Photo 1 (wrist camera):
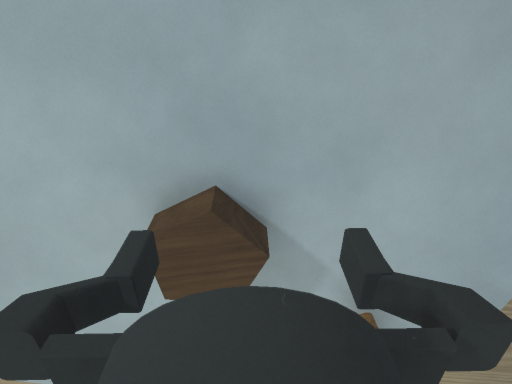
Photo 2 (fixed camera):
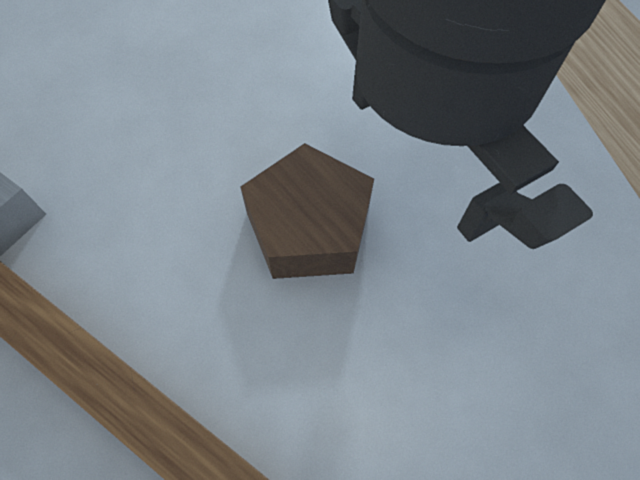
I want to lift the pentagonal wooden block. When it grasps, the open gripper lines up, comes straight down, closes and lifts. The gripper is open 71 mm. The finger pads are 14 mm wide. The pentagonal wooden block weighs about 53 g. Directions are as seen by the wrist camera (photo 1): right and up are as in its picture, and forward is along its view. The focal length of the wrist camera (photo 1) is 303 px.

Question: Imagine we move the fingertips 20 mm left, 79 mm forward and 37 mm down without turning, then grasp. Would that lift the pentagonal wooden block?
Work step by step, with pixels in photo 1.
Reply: Open fingertips: [165, 282] and [275, 281]
Their height above the table: 13 mm
Way in: clear.
The fingers overlap it by 15 mm from their tips.
Width at the pads: 47 mm
Once gripped, the pads press on it about 20° from head-on.
Weight: about 53 g
Center of mass: [207, 249], 27 mm horizontally from the middle of where it's gripped
The pads can hold that.
Answer: Yes
